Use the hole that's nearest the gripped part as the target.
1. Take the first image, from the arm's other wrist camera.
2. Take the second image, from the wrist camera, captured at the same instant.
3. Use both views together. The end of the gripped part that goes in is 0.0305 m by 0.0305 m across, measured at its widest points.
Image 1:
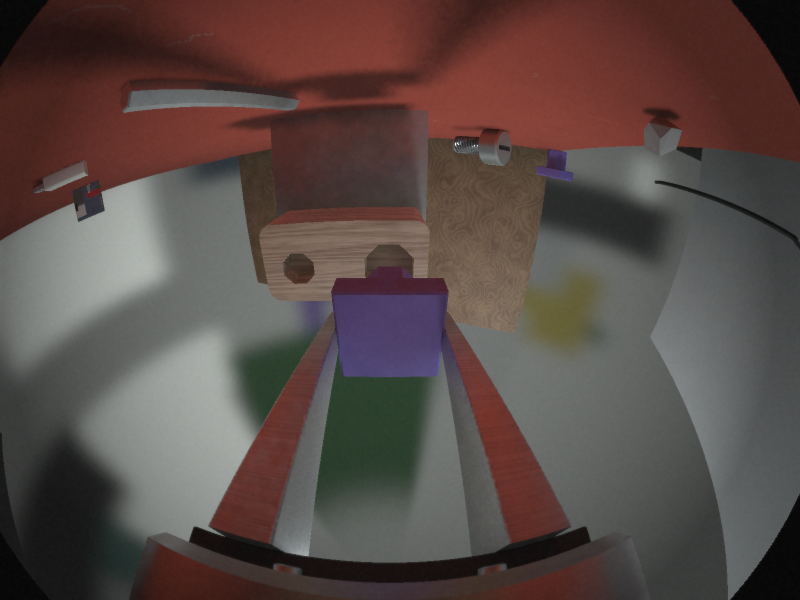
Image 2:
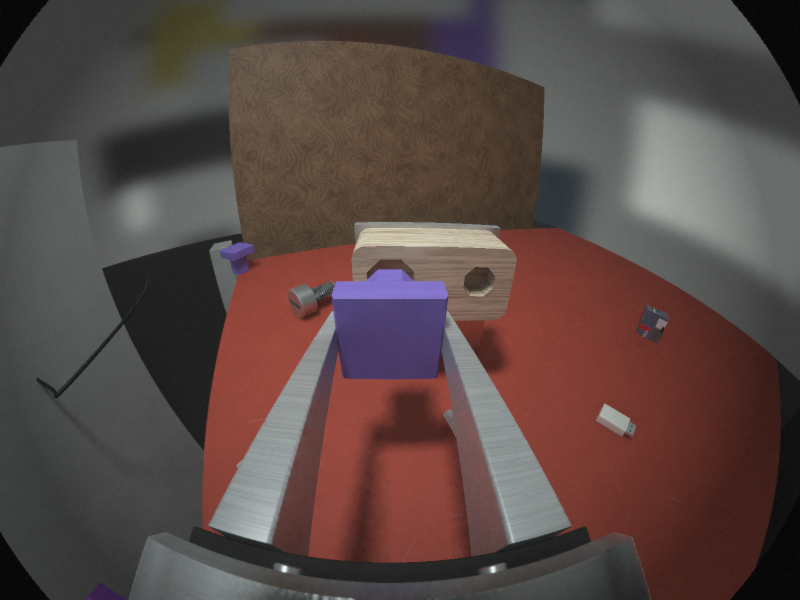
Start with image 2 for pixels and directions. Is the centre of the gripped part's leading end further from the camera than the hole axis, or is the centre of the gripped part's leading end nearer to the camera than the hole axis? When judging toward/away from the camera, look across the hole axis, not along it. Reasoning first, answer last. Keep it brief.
Image 2: leading end at (389, 293), hole at (390, 281)
Image 1: leading end at (389, 290), hole at (389, 267)
Let g be the gap along the axis, d the offset away from image 2's camera, and s the offset to the right in image 2
s ≈ -0.5 mm
In image 2 it looks 6.6 mm out along the axis: 0.44 g + 0.9 d = 6.6
In image 1 it looks 12.8 mm out along the axis: 0.39 g - 0.92 d + 0.01 s = 12.8
Solving: g = 23.3 mm, d = -4.0 mm
Answer: Nearer

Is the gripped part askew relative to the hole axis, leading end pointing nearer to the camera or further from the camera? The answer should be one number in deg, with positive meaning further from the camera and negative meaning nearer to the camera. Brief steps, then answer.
If it were straight, the gripped part would be seen about 28° from end-on
It's seen about 28° from end-on
Its back end leans 28 - 28 = 0°
Answer: 0
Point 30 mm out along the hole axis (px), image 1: (389, 289)
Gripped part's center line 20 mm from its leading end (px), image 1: (389, 309)
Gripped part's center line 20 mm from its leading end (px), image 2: (389, 312)
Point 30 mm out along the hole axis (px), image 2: (390, 305)
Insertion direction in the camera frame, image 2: [0.00, -0.49, 0.87]
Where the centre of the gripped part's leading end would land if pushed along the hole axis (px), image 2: (389, 275)
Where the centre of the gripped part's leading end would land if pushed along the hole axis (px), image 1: (389, 273)
